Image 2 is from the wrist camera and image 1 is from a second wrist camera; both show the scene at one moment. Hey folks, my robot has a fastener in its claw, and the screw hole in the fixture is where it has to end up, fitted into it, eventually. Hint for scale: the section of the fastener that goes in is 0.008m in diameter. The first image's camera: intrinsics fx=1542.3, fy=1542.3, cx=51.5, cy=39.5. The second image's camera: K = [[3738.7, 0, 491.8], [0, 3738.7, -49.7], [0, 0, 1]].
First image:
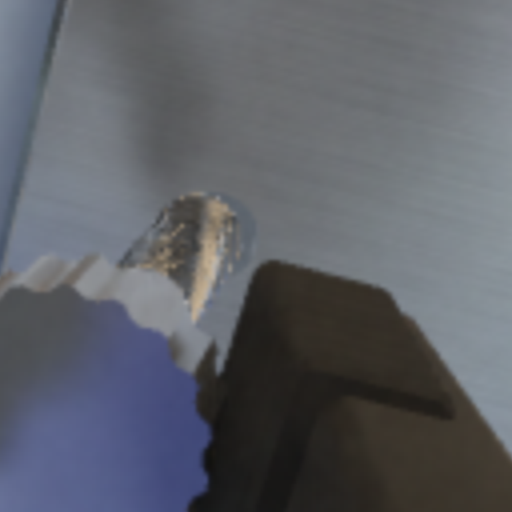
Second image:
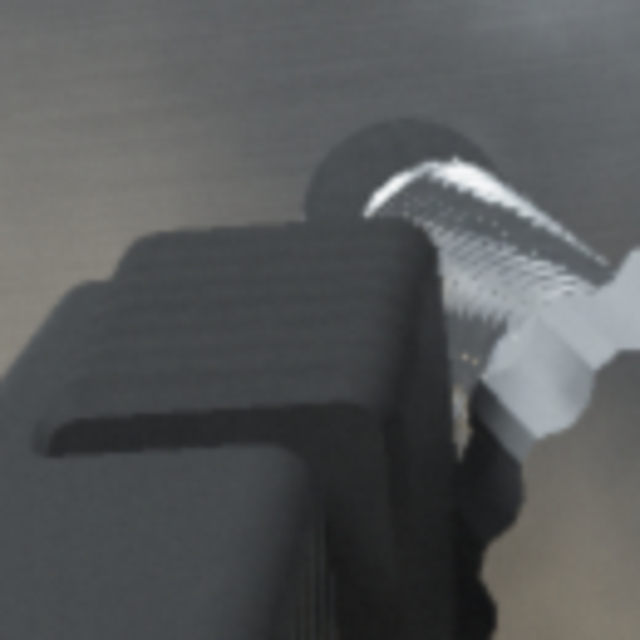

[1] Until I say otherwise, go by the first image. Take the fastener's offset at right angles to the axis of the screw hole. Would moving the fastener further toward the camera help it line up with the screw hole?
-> No
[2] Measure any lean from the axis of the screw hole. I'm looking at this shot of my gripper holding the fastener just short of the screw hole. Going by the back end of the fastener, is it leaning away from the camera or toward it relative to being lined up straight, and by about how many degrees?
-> Toward the camera, 3.0°
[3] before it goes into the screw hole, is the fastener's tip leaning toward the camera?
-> no
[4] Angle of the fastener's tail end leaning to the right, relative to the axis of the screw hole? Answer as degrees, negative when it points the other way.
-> -11.8
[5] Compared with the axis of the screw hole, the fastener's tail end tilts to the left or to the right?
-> Left
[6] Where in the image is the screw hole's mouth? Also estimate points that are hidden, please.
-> [211, 236]
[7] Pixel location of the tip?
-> [200, 235]
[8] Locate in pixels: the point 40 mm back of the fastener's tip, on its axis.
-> [79, 402]
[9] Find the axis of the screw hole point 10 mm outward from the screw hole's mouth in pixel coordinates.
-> [214, 274]
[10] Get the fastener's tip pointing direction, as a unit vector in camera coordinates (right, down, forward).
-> [0.29, -0.15, 0.95]
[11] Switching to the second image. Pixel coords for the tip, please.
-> [443, 255]
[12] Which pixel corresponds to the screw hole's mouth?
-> [406, 220]
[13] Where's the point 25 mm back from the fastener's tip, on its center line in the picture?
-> [613, 421]
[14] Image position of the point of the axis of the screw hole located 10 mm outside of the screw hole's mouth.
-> [409, 288]
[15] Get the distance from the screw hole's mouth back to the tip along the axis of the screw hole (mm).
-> 3 mm
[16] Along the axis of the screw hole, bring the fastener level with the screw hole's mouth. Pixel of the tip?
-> [441, 236]
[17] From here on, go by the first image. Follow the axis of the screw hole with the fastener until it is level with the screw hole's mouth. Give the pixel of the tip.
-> [199, 224]
